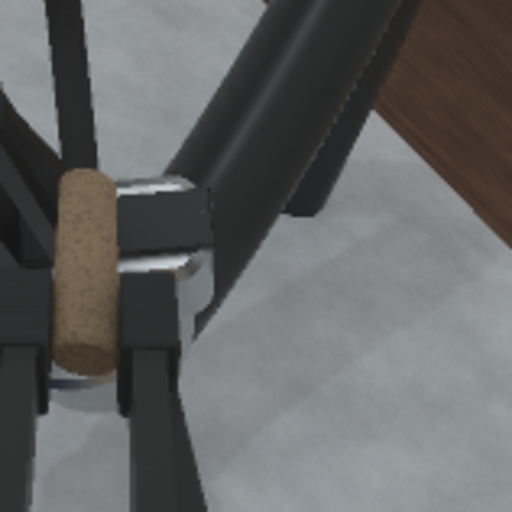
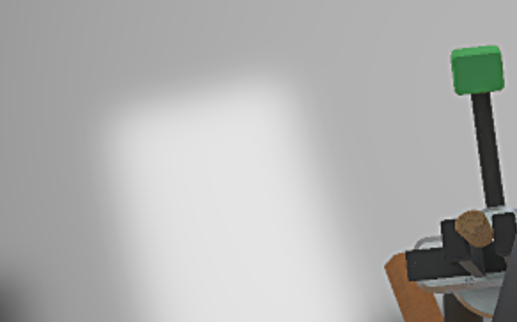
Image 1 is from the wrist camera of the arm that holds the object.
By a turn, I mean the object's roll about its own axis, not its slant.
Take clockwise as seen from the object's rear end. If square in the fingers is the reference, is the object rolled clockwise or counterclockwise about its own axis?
Clockwise

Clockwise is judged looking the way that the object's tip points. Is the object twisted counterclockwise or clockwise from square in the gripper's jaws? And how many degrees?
Clockwise, 16°

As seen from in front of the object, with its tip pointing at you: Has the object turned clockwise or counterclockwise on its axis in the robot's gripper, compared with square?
Counterclockwise
